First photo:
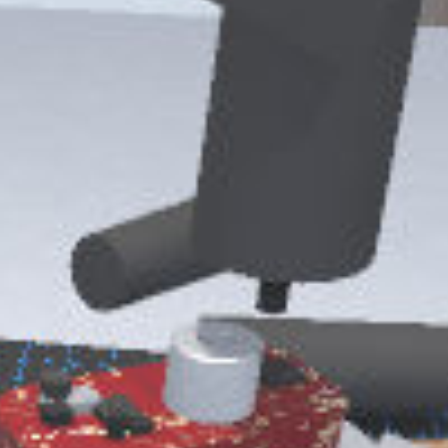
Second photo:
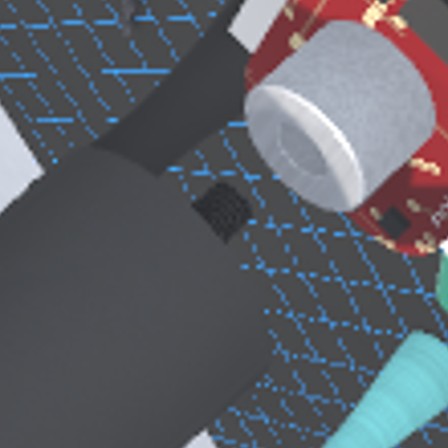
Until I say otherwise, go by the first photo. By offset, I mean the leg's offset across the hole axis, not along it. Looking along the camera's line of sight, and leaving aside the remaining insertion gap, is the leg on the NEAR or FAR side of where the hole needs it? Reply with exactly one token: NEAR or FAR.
FAR
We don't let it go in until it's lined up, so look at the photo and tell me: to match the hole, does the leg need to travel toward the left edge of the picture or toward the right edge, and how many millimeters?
Toward the left edge, 9 mm
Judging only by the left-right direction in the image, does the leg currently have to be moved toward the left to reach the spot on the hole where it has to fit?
Yes
